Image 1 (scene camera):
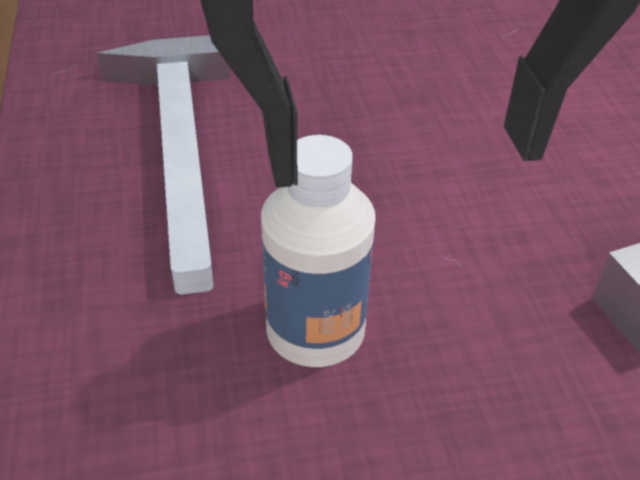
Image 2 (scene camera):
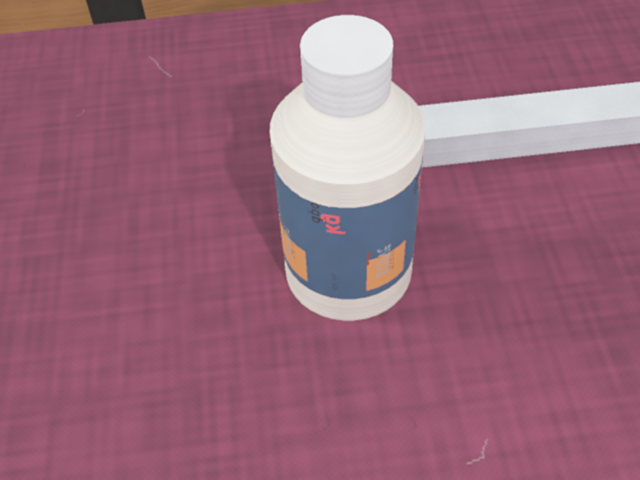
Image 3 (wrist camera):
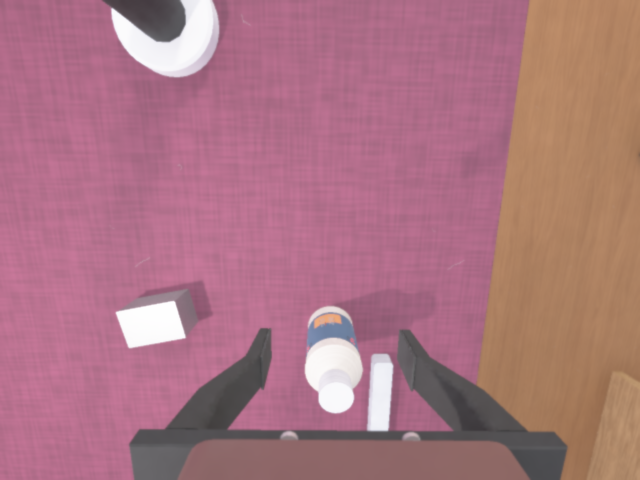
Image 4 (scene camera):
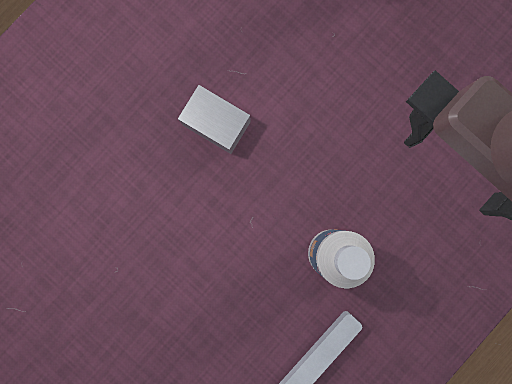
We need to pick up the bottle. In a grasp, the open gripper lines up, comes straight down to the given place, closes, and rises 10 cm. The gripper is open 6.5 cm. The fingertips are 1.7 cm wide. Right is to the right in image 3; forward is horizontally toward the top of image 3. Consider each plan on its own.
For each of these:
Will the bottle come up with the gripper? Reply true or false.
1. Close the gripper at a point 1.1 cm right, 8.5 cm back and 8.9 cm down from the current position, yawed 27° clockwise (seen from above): true
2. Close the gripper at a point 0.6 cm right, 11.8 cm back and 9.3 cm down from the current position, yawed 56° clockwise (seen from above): false
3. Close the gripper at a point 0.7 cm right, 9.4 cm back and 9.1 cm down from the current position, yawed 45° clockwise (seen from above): true
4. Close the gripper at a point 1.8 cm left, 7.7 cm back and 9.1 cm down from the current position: false
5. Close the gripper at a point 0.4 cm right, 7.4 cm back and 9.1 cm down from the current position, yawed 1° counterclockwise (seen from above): false
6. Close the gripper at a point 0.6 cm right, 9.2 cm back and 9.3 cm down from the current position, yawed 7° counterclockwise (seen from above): true
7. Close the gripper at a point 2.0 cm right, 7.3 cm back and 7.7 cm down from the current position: false
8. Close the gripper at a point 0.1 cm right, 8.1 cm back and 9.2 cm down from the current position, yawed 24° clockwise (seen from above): true
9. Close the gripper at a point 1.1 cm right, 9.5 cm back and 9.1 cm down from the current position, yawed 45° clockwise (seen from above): true
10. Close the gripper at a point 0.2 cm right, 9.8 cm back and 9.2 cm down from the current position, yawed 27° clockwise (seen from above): true
